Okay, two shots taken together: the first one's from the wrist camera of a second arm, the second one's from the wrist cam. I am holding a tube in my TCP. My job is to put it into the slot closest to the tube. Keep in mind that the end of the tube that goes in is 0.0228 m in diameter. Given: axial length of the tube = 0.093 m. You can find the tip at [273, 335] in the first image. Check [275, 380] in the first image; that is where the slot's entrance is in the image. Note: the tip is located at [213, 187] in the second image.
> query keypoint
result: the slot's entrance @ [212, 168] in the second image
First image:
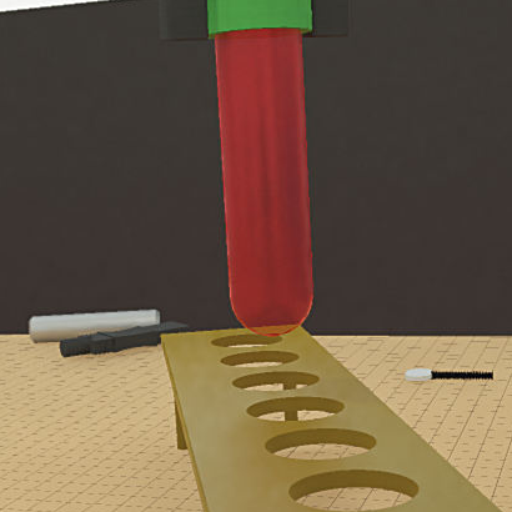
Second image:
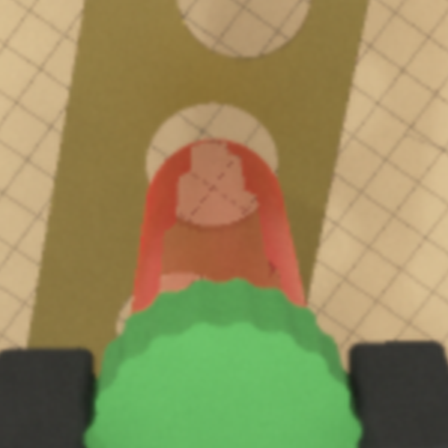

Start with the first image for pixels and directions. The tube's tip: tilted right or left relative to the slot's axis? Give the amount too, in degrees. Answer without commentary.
right, 0.1°

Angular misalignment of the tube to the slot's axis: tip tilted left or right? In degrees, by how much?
right, 0.1°

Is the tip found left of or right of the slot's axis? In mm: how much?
0.0 mm
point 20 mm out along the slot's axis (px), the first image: [272, 309]
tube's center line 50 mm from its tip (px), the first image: [264, 151]
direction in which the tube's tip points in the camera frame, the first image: [0.06, 0.98, 0.18]
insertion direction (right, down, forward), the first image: [0.06, 0.98, 0.18]
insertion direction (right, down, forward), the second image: [-0.05, -0.17, 0.98]
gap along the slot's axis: 12.9 mm
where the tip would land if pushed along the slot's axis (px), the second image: [212, 167]
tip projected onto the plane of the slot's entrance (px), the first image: [275, 380]

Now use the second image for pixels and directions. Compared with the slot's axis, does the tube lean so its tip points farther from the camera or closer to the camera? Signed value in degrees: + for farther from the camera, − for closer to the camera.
-0.1

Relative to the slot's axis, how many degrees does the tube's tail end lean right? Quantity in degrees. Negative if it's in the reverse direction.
-0.1
